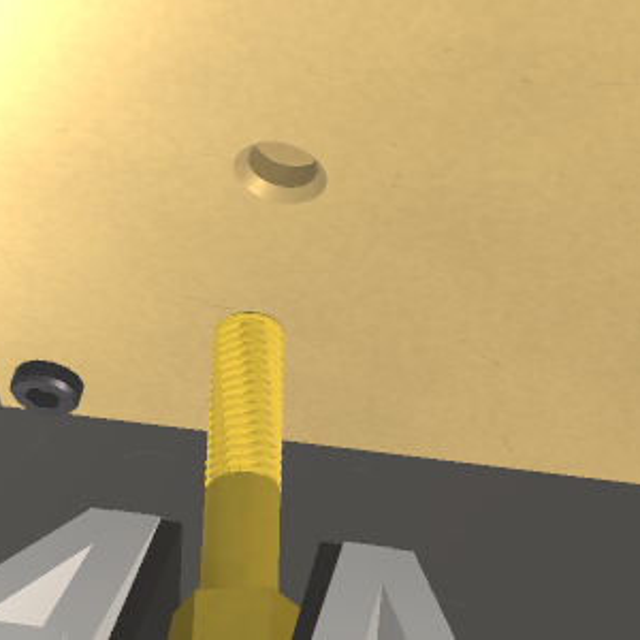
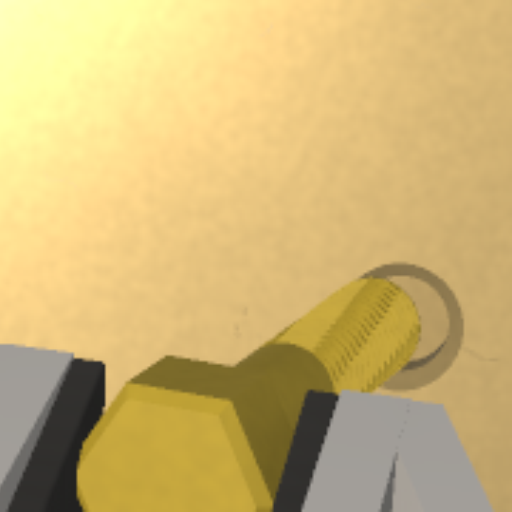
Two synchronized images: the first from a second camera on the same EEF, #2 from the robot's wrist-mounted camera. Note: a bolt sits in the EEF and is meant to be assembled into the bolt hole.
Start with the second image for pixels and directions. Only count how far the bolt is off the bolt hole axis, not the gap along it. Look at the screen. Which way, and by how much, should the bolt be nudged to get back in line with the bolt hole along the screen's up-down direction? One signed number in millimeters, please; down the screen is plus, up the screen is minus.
+3.1 mm
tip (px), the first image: (249, 331)
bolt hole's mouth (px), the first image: (280, 173)
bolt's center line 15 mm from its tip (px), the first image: (241, 519)
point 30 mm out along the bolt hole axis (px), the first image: (179, 538)
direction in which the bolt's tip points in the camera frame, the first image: [-0.08, -0.70, 0.71]
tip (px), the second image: (375, 324)
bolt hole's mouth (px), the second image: (399, 327)
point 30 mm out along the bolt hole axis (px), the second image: (320, 495)
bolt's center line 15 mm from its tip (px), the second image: (269, 408)
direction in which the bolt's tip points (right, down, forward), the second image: [0.23, -0.01, 0.97]
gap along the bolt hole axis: 12.1 mm
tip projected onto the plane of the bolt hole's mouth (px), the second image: (402, 271)
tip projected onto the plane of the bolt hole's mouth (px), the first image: (284, 200)
